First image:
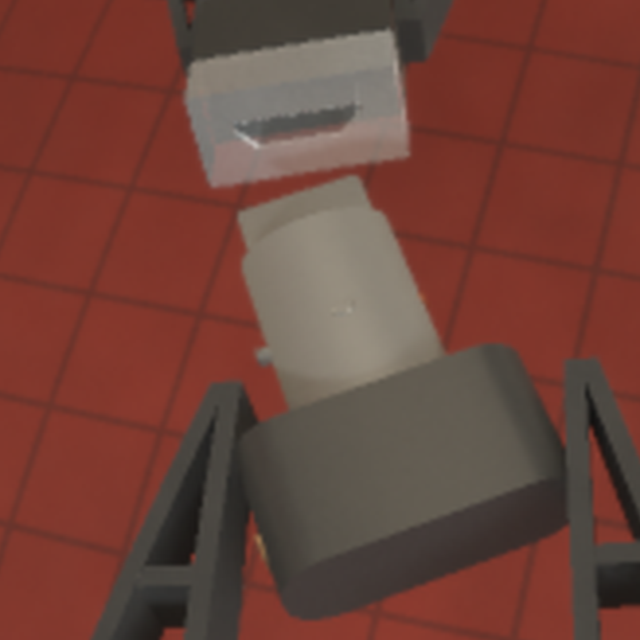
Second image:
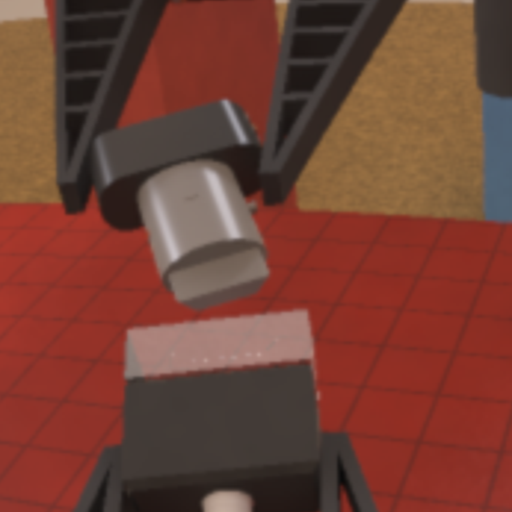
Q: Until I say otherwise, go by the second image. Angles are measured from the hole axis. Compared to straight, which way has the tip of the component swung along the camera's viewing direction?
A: Toward the camera

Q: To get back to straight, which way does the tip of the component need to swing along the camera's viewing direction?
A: Away from the camera

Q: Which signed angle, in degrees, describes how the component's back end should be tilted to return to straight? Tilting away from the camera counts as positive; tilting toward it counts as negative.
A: -11°

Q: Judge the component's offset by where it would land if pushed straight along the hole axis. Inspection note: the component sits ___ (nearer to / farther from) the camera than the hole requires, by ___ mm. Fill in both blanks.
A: Farther from, 2.0 mm

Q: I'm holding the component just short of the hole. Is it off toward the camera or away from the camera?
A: It's off away from the camera.

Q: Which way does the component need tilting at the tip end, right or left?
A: Left

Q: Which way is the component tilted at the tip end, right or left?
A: Right
